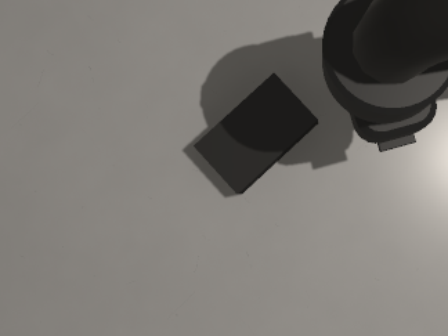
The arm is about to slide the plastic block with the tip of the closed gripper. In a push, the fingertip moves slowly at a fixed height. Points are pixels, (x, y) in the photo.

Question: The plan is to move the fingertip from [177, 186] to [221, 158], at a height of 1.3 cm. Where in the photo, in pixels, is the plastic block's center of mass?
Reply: [257, 134]

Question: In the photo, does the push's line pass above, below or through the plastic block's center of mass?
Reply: Through it

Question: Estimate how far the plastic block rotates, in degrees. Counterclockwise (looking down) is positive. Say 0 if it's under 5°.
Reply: 0
